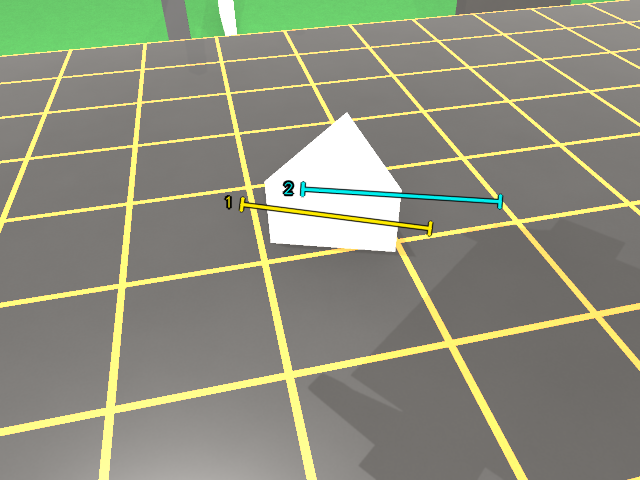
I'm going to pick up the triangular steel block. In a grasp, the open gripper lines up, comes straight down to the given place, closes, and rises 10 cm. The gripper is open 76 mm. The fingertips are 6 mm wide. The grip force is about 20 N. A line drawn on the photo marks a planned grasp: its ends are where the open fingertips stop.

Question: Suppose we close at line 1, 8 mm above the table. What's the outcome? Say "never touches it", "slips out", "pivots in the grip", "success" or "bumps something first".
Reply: success

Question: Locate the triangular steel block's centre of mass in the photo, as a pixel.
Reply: [337, 188]
